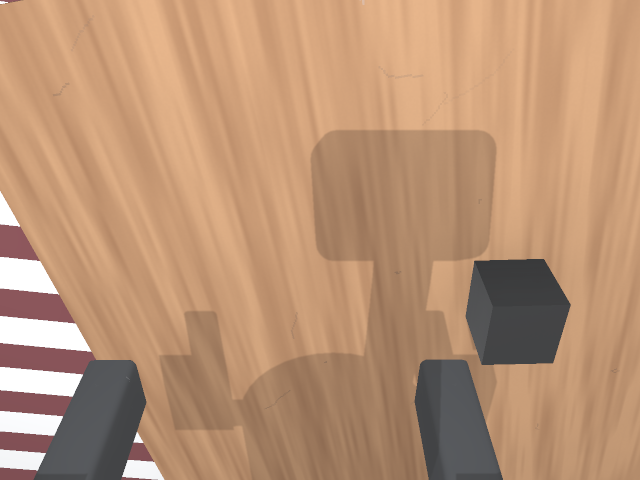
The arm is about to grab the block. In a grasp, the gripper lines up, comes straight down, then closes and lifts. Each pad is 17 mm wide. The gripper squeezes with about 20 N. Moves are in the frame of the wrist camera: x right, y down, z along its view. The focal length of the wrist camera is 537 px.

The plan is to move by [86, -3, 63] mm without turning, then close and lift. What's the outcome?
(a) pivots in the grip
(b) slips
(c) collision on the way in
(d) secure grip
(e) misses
d
